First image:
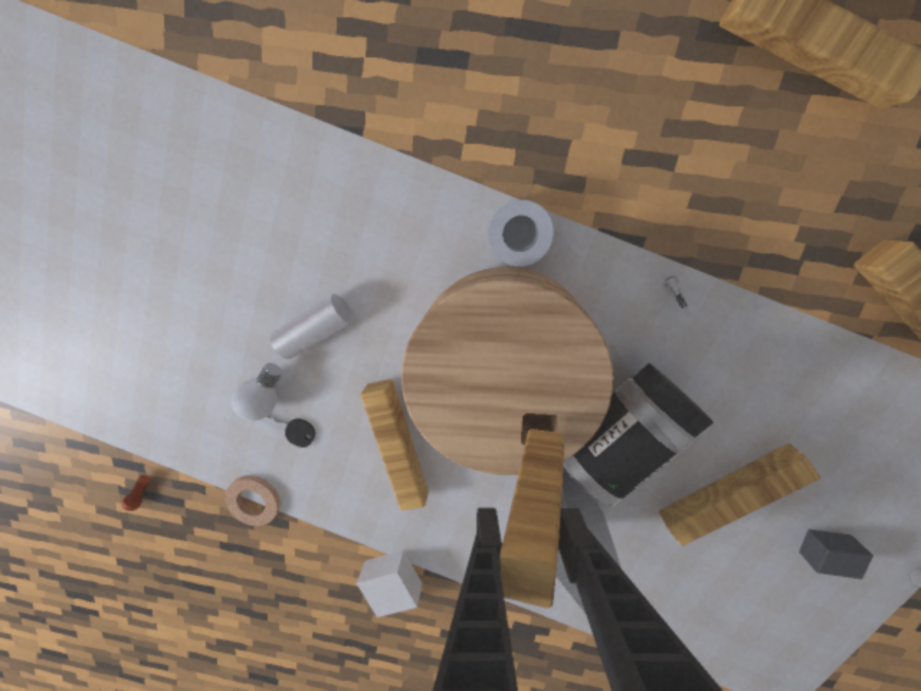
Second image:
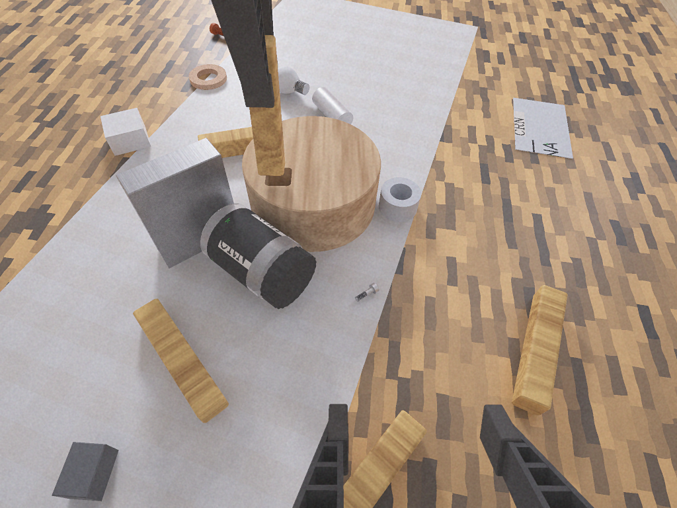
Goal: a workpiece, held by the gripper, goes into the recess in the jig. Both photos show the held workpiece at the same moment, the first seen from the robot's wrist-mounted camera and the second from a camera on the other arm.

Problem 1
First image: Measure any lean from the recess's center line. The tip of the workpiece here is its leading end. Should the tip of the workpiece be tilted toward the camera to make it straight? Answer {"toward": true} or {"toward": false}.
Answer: {"toward": true}
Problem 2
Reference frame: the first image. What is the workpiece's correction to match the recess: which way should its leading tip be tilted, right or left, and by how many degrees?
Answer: Left, 9.0 degrees
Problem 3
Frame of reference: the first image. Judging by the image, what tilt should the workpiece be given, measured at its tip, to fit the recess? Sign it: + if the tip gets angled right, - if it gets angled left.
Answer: -9.0°
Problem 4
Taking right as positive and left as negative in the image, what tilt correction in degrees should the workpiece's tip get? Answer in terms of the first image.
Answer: -9.0°
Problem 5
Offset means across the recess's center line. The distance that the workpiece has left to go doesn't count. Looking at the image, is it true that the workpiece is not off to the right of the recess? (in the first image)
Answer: No
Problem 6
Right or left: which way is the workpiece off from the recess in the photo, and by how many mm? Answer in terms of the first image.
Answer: Right, 1.3 mm
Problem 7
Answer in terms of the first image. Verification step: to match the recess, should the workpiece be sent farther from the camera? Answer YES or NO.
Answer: NO
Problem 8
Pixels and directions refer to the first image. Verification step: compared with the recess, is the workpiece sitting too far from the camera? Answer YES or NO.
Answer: YES
